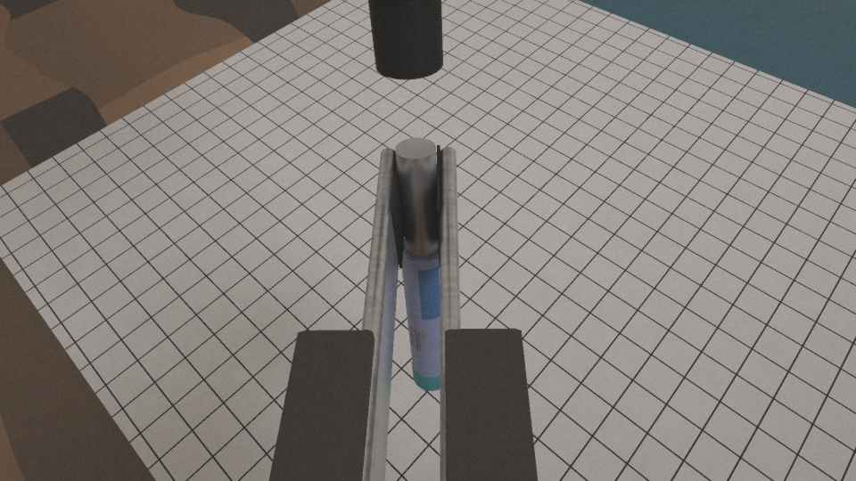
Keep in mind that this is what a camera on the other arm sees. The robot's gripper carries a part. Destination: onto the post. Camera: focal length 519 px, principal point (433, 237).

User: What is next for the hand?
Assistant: It's lined up and straight, so slide it straight on.

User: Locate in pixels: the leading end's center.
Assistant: (409, 66)

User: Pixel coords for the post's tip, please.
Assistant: (415, 147)

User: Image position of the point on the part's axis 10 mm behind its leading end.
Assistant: (406, 18)

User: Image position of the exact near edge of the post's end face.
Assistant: (416, 158)

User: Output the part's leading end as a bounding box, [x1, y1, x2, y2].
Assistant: [376, 53, 443, 80]

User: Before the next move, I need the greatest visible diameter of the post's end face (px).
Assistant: 41

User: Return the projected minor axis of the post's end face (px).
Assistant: 21

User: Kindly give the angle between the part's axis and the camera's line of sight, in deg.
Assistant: 68

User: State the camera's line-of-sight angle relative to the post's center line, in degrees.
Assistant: 59

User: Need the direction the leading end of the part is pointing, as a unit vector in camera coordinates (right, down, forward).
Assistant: [0.04, 0.76, 0.65]

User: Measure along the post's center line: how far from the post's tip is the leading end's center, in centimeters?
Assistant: 2.03 cm

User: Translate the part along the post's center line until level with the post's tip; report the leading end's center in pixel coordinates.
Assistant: (415, 147)
